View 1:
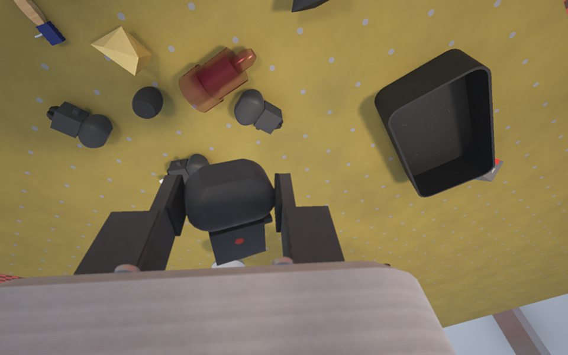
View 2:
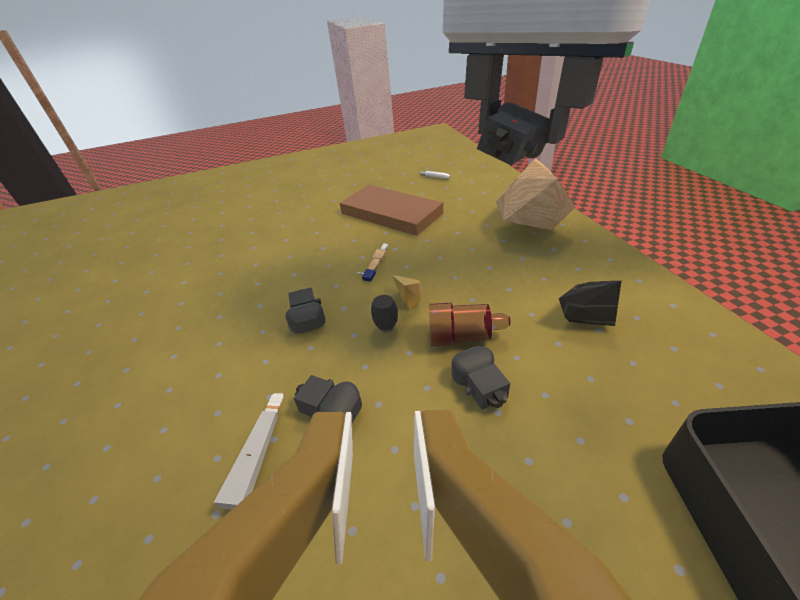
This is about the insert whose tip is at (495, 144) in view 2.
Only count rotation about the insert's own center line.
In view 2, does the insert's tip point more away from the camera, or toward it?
toward

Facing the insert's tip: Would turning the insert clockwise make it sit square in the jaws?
no

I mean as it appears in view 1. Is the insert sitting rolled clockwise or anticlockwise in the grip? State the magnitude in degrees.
16° anticlockwise

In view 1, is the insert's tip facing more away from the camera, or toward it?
away
